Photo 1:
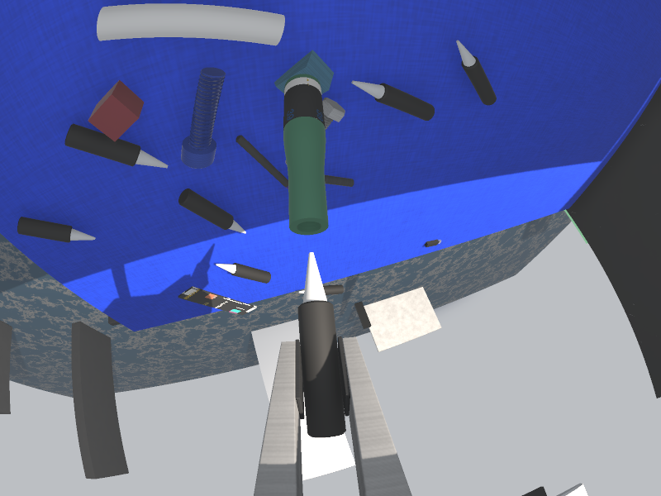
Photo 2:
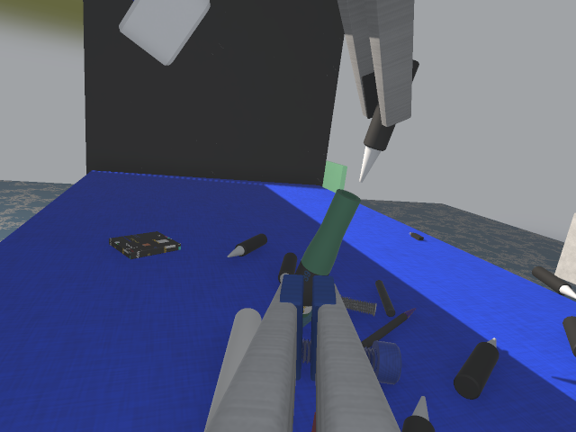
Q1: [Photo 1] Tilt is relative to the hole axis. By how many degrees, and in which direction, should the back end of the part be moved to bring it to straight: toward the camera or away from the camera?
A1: 5°, away from the camera
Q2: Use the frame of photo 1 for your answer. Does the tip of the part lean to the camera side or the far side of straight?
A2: It leans to the far side, by 5°.
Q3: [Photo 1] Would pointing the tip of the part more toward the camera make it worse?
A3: No
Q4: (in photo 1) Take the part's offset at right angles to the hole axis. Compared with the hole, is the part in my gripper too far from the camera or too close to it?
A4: It's too far from the camera.
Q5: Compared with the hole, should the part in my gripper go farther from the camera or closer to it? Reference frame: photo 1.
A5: It should go closer to the camera.
